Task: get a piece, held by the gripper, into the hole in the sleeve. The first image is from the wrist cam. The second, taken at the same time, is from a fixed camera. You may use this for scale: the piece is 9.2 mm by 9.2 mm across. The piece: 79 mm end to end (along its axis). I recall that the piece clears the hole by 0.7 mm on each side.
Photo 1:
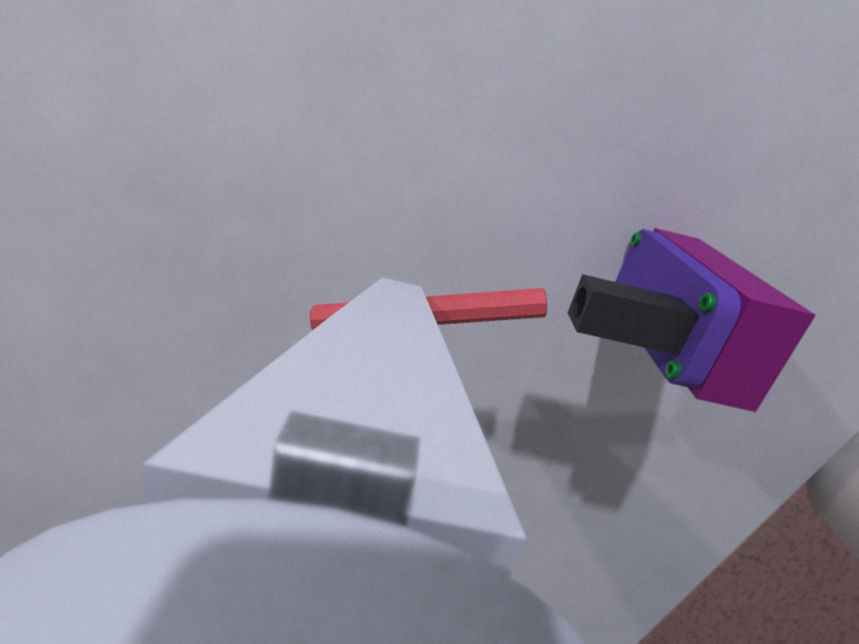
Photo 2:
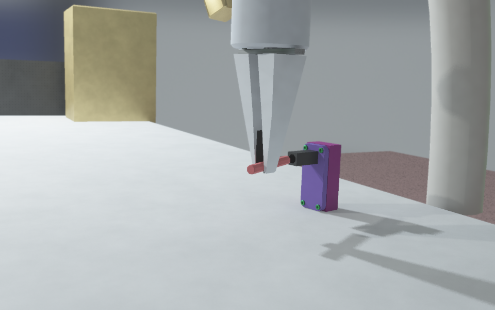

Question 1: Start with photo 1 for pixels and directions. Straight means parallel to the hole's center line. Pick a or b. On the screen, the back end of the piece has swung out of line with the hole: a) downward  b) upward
a

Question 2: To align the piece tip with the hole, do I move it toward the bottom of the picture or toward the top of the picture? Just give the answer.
up

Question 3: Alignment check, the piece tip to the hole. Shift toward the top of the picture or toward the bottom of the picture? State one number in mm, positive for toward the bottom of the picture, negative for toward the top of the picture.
-2.6

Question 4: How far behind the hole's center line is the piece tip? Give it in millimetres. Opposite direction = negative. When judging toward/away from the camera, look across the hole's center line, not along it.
0.9

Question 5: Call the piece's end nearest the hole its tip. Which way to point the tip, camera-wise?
Away from the camera.

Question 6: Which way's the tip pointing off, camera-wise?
Toward the camera.

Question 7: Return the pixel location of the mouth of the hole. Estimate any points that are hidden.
[579, 302]

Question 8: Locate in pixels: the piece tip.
[545, 302]

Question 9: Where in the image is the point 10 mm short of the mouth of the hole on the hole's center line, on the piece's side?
[550, 295]

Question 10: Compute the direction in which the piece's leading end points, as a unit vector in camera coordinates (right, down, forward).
[0.99, -0.07, -0.08]

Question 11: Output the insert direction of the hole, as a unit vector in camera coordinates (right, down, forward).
[0.97, 0.22, 0.07]

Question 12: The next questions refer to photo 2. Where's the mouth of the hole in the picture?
[292, 158]

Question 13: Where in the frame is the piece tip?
[286, 159]

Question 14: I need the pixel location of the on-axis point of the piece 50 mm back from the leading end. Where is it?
[265, 165]

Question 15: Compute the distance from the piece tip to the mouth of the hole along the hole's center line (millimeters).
11.0 mm

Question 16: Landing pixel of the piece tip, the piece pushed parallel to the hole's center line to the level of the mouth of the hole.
[293, 159]

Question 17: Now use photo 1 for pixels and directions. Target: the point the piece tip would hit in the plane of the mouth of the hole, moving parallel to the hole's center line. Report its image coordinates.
[576, 309]
